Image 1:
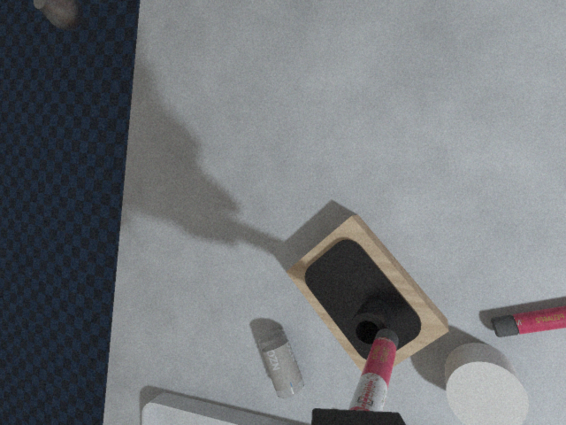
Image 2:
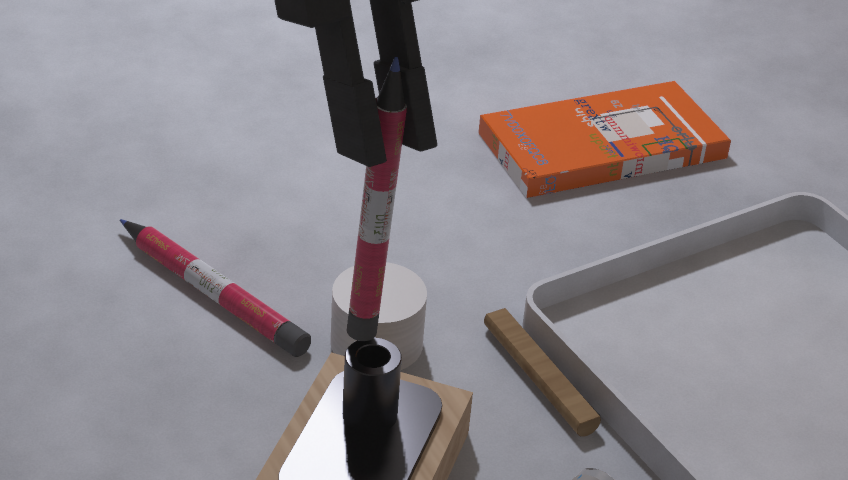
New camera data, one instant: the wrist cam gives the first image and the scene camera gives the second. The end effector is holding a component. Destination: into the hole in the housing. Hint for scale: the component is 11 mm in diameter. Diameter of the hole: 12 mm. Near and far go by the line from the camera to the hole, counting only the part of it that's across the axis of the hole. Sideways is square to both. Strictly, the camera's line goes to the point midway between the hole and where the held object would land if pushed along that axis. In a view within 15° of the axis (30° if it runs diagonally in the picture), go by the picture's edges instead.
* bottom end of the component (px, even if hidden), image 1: (387, 338)
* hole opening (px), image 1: (367, 332)
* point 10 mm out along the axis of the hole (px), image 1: (364, 339)
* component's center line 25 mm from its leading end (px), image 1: (380, 362)
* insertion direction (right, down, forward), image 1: [0.39, -0.03, 0.92]
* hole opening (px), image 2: (373, 355)
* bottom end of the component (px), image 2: (361, 333)
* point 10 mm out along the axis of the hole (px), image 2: (374, 334)
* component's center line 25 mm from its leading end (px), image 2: (368, 279)
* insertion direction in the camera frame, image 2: [-0.06, 0.79, 0.61]
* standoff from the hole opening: 0.25 cm
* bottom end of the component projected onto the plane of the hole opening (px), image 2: (361, 338)
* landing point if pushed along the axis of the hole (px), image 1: (387, 336)
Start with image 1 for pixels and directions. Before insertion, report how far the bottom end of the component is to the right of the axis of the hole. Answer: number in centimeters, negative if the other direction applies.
0.97
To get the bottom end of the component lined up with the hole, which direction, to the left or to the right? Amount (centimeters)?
0.97 cm left
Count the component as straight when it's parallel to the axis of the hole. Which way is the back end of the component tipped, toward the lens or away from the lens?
Away from the lens
